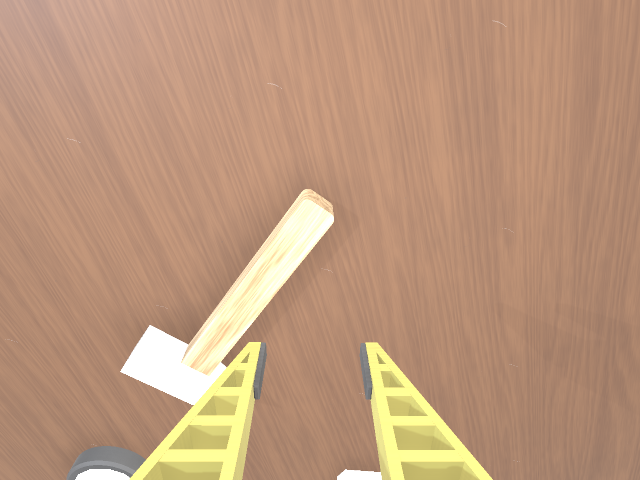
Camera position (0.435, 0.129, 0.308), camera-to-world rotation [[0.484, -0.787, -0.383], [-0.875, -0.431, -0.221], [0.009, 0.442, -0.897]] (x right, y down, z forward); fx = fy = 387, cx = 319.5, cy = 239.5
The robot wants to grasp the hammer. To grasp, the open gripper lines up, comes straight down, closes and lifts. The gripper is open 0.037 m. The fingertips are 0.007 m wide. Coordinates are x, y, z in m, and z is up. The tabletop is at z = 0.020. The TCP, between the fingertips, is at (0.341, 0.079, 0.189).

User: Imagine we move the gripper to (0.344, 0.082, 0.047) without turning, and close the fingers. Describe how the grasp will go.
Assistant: The fingers miss it, and close on air.
